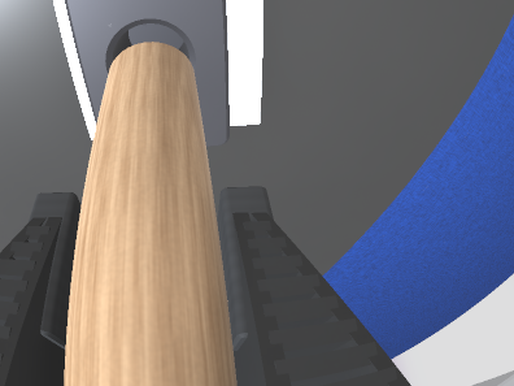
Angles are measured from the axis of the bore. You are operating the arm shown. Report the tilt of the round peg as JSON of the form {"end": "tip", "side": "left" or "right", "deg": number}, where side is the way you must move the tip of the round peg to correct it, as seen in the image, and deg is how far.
{"end": "tip", "side": "right", "deg": 4.0}

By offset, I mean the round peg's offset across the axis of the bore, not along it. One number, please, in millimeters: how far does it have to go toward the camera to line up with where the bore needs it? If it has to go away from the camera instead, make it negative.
+0.9 mm

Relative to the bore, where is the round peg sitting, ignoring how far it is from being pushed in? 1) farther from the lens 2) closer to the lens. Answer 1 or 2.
1

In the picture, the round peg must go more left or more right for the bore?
More left

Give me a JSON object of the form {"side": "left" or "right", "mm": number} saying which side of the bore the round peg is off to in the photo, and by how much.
{"side": "right", "mm": 1.4}

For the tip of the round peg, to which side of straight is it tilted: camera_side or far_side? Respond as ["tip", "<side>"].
["tip", "camera_side"]
